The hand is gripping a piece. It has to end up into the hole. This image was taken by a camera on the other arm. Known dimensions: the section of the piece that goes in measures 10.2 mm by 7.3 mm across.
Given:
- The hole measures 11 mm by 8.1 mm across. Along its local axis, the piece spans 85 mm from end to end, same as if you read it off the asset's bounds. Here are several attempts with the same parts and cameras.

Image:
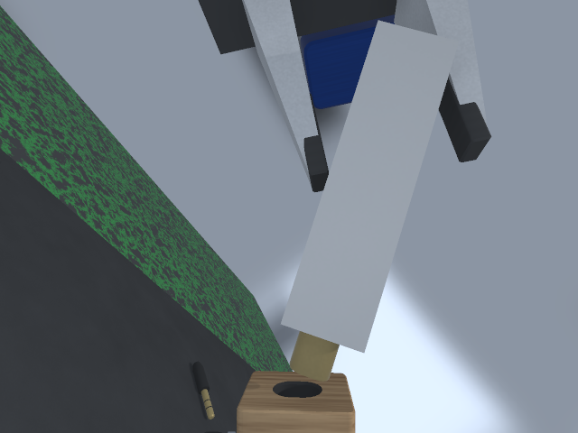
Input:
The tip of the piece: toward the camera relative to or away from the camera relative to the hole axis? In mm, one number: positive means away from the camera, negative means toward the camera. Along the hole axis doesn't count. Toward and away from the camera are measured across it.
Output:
-1.6
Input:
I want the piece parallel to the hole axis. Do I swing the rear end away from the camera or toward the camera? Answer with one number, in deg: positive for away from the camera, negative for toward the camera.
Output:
-1
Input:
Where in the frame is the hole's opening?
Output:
[297, 388]
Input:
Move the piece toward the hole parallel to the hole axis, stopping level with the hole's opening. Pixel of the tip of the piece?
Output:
[308, 391]
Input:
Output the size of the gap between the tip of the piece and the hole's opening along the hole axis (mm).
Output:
4.7

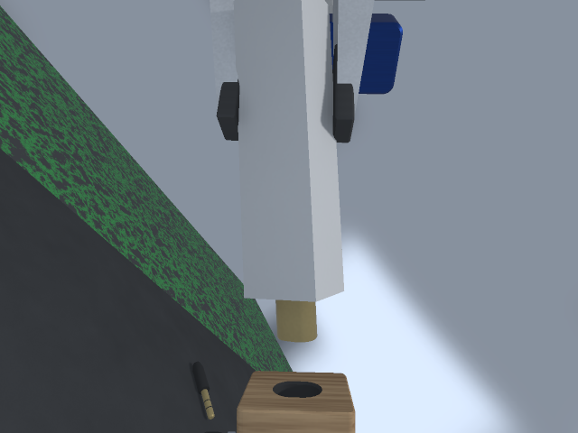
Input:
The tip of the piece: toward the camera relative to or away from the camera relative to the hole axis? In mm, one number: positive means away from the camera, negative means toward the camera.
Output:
-1.5
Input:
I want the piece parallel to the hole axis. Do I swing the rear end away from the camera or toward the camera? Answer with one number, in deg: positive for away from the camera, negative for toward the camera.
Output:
0
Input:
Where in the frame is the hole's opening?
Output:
[297, 388]
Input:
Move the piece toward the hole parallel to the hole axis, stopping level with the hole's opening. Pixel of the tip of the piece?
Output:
[296, 391]
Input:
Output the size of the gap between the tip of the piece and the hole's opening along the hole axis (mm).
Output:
12.8

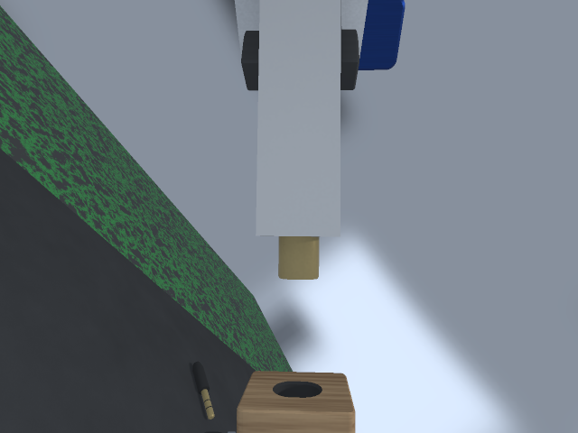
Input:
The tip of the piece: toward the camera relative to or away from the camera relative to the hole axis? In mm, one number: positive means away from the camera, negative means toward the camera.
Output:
0.0
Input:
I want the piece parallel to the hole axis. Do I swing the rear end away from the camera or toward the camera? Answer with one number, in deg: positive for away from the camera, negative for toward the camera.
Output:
0
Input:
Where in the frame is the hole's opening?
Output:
[297, 388]
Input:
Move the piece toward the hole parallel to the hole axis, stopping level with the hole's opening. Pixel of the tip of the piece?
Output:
[297, 388]
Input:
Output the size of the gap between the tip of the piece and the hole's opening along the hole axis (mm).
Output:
27.0

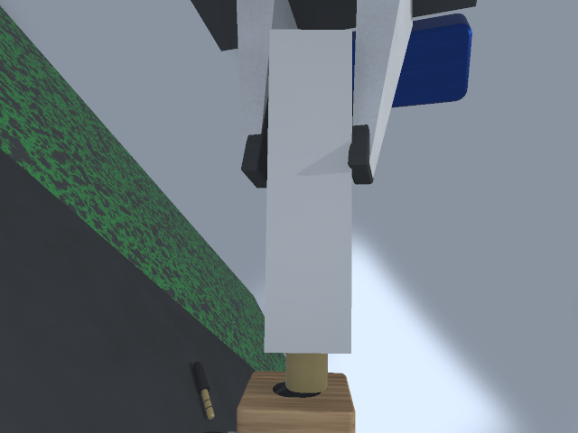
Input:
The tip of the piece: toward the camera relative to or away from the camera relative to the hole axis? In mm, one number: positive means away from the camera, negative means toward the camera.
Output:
-0.9
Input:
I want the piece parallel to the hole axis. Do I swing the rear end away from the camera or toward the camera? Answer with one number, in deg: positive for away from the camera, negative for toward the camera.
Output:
0
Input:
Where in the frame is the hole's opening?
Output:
[297, 388]
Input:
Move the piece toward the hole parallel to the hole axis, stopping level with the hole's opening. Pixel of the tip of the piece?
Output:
[306, 390]
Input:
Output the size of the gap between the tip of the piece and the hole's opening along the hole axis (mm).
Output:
1.0

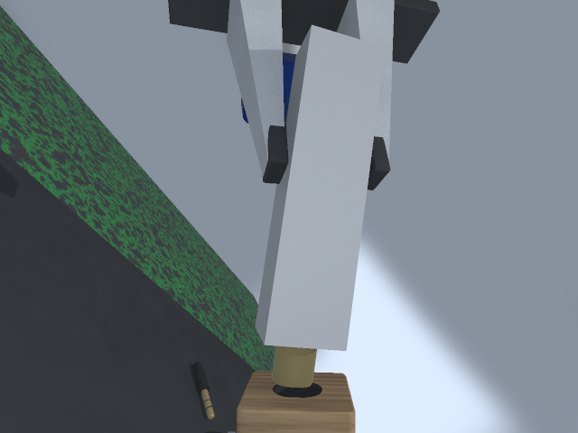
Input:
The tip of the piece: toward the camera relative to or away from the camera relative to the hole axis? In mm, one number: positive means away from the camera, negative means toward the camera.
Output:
-0.5
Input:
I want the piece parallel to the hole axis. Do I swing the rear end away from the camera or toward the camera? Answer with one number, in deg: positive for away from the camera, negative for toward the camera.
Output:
-1
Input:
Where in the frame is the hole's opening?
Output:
[297, 388]
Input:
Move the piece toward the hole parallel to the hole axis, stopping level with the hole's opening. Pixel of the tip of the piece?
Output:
[291, 389]
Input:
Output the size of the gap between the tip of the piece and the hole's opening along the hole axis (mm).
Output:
2.0

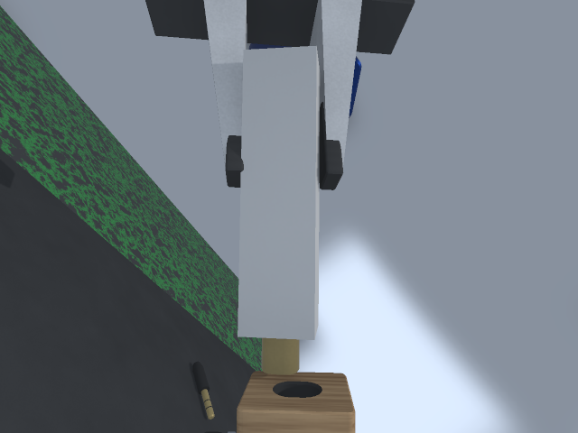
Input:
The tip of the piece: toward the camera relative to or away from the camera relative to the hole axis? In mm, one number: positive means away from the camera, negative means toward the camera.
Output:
8.2
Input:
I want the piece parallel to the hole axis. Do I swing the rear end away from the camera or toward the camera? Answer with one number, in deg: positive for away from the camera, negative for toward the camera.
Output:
0
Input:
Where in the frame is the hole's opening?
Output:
[297, 388]
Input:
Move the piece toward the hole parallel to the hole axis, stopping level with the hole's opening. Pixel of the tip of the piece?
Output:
[280, 375]
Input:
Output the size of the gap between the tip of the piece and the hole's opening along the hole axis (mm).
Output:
1.6

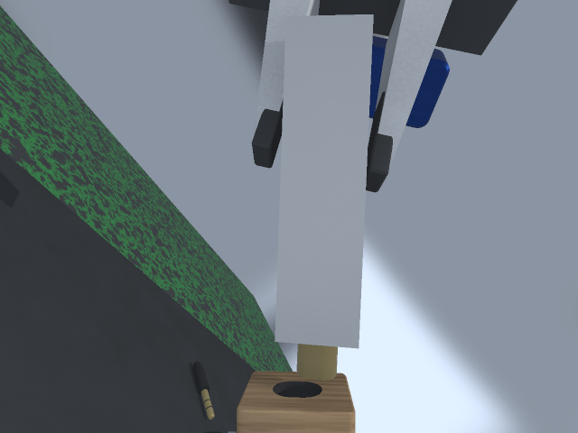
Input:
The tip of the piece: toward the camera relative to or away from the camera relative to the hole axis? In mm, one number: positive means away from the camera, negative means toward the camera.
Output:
3.1
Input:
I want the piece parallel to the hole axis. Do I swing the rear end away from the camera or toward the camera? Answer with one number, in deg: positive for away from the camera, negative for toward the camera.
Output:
6
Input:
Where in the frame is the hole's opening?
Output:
[297, 388]
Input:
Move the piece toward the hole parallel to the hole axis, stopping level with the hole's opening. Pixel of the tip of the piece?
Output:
[316, 384]
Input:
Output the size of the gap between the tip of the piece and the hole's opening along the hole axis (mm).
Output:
2.7
